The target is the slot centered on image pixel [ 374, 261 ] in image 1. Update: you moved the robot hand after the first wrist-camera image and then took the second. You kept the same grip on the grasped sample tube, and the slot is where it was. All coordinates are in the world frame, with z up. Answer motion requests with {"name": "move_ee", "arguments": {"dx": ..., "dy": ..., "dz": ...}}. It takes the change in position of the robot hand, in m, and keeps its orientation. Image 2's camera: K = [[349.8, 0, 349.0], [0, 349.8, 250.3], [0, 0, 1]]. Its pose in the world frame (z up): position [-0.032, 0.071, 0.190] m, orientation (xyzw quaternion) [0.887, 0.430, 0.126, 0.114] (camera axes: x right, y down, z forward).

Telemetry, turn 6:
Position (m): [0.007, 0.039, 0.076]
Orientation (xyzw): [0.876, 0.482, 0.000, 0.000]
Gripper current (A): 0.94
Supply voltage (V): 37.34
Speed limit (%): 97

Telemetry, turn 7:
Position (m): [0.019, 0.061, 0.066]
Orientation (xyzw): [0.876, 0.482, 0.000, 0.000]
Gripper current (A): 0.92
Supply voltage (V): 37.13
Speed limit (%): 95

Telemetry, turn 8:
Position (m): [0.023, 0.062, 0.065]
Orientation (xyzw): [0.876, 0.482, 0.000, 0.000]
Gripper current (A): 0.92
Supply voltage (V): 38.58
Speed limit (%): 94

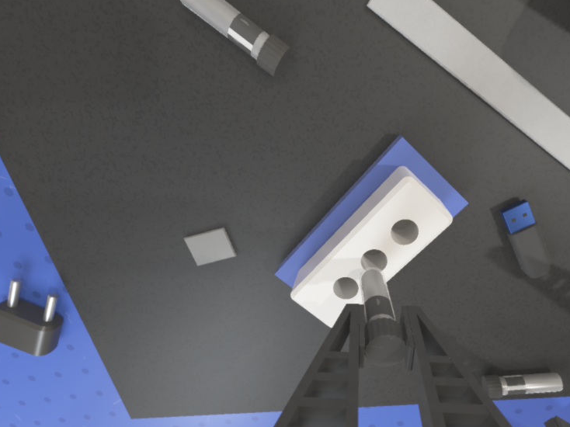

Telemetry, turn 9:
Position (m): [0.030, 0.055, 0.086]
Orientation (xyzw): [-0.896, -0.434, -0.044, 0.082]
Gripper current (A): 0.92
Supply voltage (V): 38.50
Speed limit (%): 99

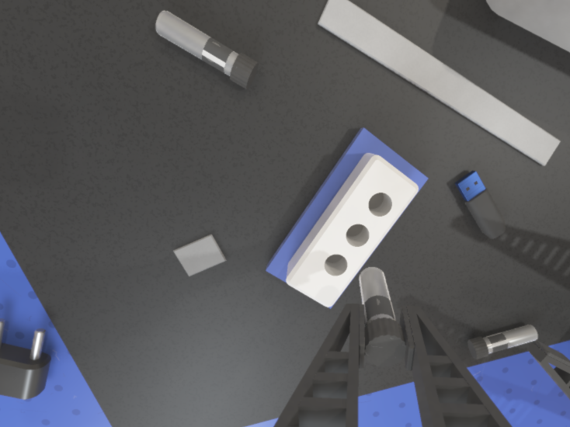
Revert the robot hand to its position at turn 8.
{"name": "move_ee", "arguments": {"dx": -0.007, "dy": 0.007, "dz": -0.021}}
